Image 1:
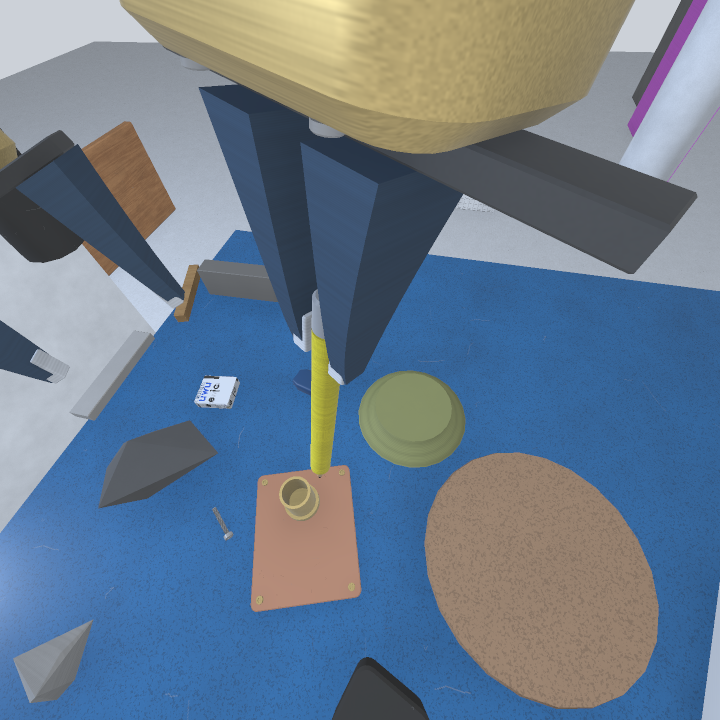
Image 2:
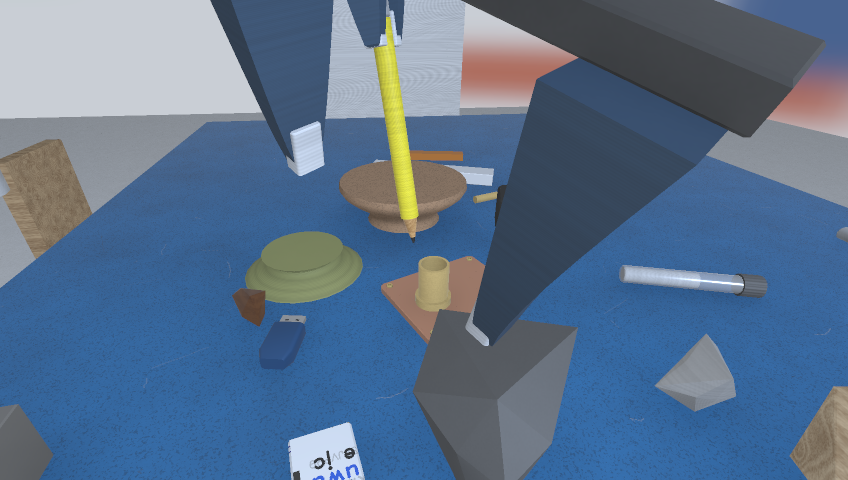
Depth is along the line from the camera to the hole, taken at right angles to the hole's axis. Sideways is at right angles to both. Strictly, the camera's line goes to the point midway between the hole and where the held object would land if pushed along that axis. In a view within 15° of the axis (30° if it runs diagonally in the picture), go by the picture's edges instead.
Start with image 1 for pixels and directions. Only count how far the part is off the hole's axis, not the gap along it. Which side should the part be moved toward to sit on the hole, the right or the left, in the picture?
left
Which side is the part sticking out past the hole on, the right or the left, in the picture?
right
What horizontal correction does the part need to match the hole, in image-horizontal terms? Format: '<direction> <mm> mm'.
left 17.0 mm
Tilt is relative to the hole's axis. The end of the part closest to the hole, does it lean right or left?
It leans left.
